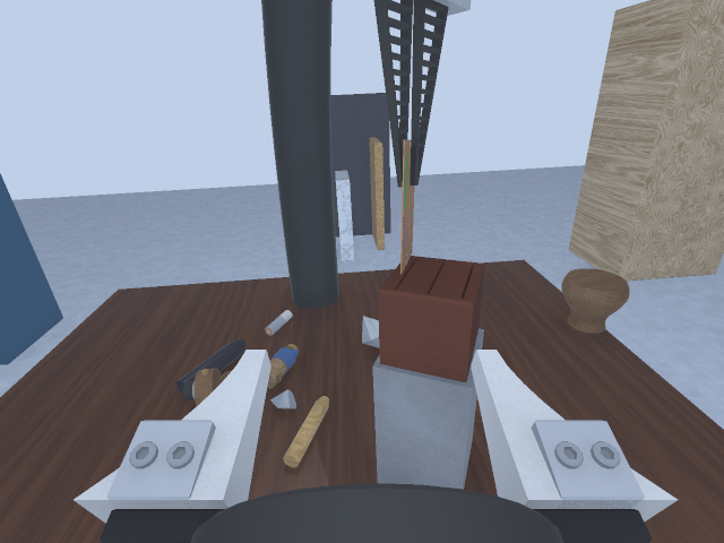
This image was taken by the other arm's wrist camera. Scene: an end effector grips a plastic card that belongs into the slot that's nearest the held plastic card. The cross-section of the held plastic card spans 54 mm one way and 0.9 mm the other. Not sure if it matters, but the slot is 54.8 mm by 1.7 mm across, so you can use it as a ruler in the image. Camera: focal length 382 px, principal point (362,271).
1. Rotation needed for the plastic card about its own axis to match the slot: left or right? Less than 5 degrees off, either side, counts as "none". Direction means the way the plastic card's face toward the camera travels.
left
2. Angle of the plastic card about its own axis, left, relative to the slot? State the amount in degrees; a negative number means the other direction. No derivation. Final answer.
-7
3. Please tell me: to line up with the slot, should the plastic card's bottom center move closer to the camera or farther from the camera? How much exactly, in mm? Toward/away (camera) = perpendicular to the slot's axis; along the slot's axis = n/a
closer, 6.6 mm
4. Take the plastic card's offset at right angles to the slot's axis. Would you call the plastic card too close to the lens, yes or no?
No
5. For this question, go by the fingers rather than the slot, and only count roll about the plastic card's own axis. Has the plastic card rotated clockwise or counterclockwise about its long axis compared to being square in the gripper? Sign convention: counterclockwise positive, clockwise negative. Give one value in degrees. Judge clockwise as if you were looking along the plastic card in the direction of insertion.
29
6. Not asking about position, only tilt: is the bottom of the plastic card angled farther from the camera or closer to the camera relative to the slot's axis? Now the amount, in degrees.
closer, 6 degrees
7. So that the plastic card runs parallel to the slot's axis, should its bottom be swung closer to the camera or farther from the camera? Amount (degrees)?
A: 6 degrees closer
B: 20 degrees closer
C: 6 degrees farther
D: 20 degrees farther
C
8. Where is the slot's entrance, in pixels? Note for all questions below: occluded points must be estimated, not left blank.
(407,272)
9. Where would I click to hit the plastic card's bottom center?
(406,263)
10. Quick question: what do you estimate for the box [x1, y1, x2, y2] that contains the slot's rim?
[395, 258, 417, 288]
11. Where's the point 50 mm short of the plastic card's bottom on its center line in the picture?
(408,194)
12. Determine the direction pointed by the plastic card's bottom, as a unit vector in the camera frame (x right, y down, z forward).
[0.01, 0.95, 0.32]
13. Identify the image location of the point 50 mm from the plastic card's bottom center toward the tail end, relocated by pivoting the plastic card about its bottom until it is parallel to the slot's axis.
(407,196)
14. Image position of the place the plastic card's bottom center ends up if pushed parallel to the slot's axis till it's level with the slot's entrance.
(406,268)
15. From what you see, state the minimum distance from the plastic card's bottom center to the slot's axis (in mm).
6.6 mm
